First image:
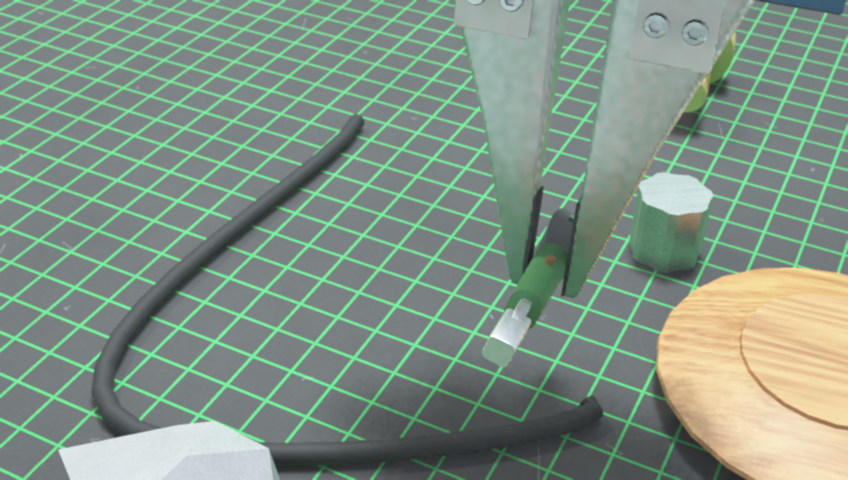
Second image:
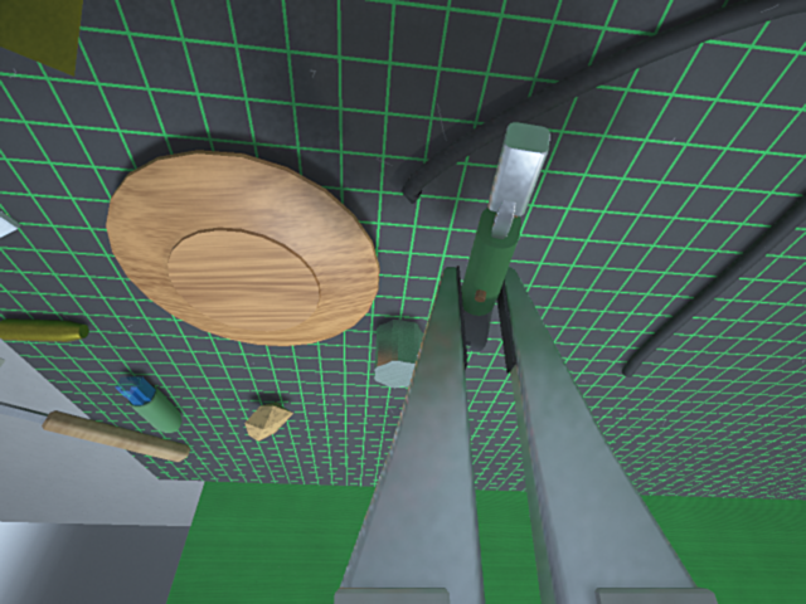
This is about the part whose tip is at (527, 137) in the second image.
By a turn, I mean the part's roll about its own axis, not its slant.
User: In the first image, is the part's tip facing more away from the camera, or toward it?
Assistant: Toward

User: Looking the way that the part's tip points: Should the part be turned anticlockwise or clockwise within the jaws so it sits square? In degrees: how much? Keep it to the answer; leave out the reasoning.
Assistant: 15° clockwise

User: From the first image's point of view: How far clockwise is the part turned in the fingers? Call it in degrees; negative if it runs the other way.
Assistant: +15
